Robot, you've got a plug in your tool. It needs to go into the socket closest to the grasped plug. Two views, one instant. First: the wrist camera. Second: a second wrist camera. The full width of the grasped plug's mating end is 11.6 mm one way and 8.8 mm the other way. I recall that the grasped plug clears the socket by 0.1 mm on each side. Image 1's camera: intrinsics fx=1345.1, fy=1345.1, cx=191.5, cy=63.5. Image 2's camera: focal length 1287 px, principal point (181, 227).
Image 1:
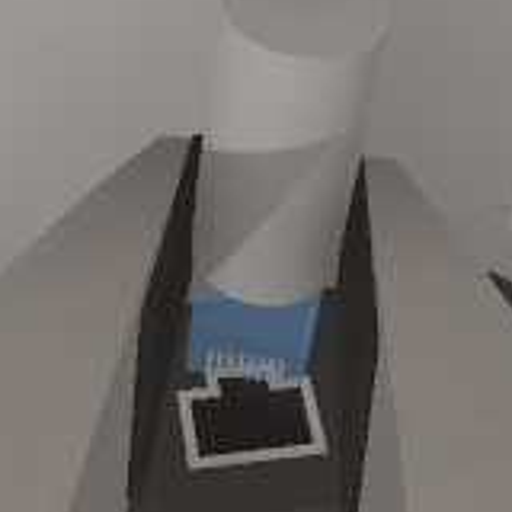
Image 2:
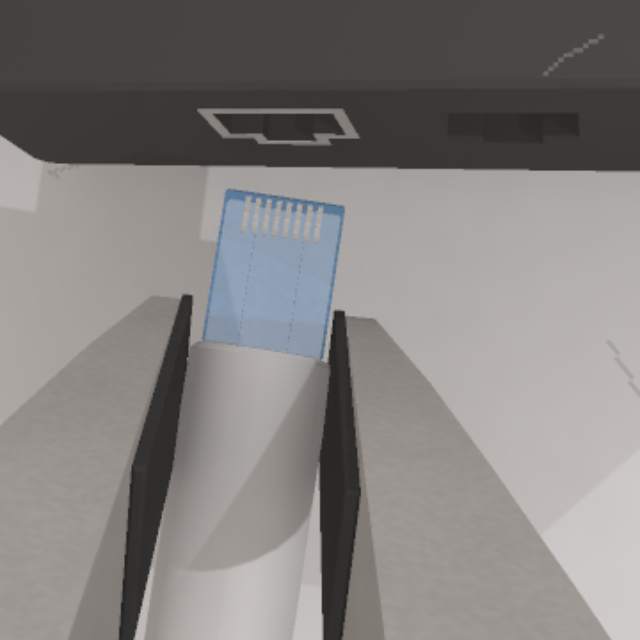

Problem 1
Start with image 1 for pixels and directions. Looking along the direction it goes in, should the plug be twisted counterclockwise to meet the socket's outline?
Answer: Yes.
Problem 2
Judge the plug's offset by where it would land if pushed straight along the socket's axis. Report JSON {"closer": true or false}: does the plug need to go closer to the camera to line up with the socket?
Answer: {"closer": true}
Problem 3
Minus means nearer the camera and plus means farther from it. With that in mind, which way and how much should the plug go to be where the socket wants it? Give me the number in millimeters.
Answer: -3.4 mm
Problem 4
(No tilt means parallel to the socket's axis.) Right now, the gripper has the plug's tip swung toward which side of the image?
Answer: Left
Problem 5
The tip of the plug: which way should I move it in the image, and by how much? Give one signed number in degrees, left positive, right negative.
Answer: -4°
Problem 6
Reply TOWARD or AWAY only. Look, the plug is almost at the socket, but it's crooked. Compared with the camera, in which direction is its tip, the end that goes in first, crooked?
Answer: TOWARD
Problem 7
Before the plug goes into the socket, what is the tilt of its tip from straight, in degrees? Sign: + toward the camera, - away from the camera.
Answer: +4°
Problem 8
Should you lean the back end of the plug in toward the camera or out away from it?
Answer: toward
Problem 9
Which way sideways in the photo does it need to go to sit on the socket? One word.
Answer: right
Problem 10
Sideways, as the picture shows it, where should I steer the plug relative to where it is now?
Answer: Further right
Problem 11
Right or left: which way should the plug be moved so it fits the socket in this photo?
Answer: right
